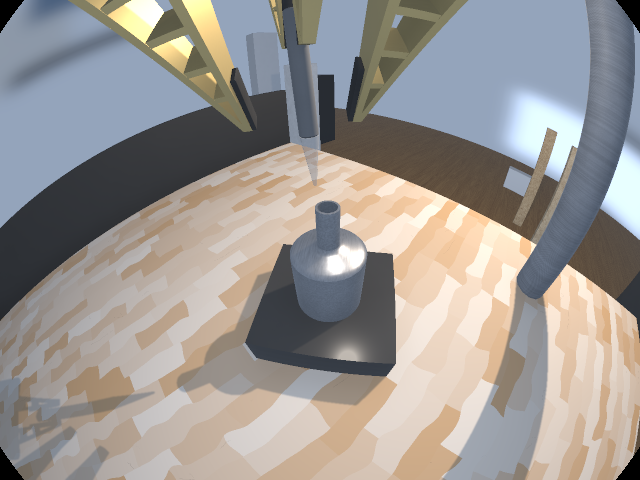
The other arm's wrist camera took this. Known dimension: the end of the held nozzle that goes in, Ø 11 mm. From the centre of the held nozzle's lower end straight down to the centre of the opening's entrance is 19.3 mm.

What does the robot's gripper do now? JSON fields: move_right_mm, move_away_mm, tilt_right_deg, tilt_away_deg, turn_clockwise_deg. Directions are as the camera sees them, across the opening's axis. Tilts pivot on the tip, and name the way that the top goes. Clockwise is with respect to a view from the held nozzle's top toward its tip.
{"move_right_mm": 7.6, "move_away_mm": 3.3, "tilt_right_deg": 4, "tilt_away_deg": -2, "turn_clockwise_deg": 0}
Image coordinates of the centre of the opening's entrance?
(327, 207)
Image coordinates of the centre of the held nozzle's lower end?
(315, 185)
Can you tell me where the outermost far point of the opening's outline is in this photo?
(327, 201)
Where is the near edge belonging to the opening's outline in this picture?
(328, 213)
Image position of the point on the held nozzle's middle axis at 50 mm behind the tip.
(305, 106)
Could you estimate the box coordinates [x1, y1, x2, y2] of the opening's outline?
[317, 201, 337, 213]
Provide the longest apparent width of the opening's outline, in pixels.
20 px
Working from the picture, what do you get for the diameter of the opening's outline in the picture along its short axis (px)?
11 px
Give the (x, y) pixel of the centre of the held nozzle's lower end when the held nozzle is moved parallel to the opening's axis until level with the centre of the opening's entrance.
(316, 210)
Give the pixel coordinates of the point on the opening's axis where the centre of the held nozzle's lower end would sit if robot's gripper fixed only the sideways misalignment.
(327, 182)
